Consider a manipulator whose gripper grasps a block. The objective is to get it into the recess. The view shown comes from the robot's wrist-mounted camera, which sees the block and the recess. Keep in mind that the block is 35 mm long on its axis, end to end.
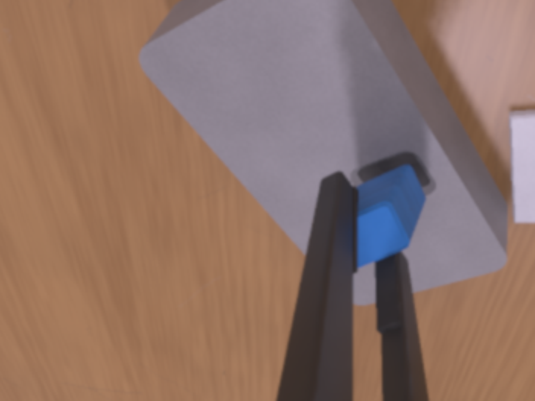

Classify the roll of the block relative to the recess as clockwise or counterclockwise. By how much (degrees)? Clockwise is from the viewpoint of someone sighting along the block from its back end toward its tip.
0°
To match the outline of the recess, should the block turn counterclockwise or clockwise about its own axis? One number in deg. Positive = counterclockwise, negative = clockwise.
0
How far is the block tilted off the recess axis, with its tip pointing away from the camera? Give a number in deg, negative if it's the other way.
26
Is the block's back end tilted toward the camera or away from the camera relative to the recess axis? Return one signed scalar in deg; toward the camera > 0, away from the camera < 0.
26
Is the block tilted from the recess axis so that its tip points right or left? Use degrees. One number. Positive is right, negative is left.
5
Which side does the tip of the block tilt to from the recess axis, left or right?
Right
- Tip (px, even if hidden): [391, 193]
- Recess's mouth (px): [392, 181]
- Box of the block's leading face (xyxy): [358, 165, 424, 220]
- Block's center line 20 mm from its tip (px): [378, 216]
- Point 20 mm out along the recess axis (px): [381, 236]
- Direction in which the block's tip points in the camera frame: [0.17, -0.34, 0.93]
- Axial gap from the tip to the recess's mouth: 4 mm
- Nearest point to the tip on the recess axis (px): [390, 192]
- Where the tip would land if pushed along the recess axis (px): [393, 182]
